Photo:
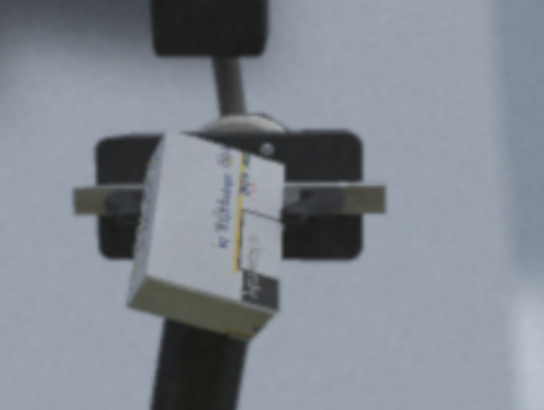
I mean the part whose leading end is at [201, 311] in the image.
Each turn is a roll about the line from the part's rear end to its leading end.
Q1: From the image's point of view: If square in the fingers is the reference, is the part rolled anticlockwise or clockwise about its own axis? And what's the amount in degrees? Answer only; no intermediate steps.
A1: Clockwise, 27°

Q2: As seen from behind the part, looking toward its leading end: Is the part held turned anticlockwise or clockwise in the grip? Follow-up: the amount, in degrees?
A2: Anticlockwise, 27°

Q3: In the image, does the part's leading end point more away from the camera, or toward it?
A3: Toward

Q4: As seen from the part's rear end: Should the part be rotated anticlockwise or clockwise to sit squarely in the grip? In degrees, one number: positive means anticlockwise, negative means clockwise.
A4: -27
